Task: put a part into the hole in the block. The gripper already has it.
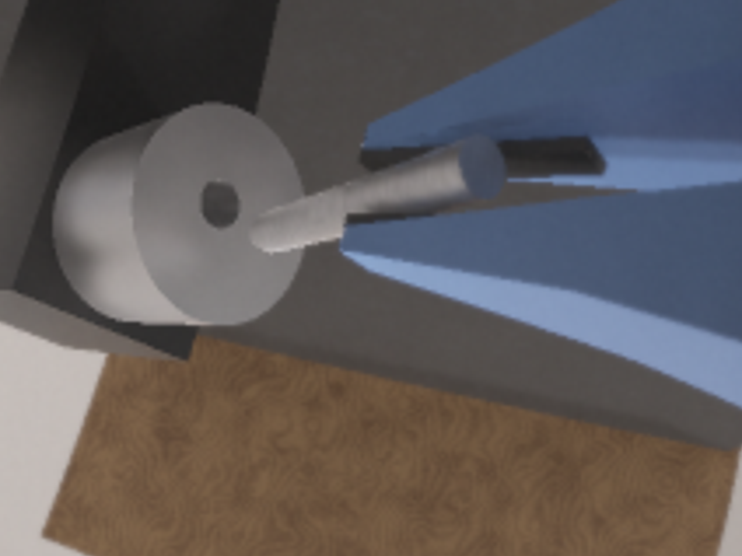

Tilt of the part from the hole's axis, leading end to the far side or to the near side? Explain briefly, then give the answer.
Leading end at [261, 234]
30 mm back along its center line: [375, 200]
If it were straight, that would be at [425, 213]
The difference has a component of 41.9 px to the near side
At about 5.8 px/mm, that's 41.9 / 5.8 = 7.2 mm
Its back end leans asin(7.2 / 30) = 14° that way, so its leading end points to the far side
Answer: Far side
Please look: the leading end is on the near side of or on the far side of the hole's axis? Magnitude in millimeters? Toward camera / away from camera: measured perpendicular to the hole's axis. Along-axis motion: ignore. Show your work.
Leading end at [261, 234], hole at [220, 204]
Gap along the axis ≈ 7.7 mm
Pushed straight in, it lands at [228, 238]
Its miss has a component of 3.4 px to the far side
Scale that way ≈ 5.39 px/mm
Offset = 3.4 / 5.39 = 0.6 mm
Answer: Far side, 0.6 mm
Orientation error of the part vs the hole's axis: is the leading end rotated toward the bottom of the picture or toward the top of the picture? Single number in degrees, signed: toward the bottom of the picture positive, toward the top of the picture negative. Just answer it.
4
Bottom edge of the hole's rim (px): [223, 228]
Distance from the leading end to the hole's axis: 5.1 mm
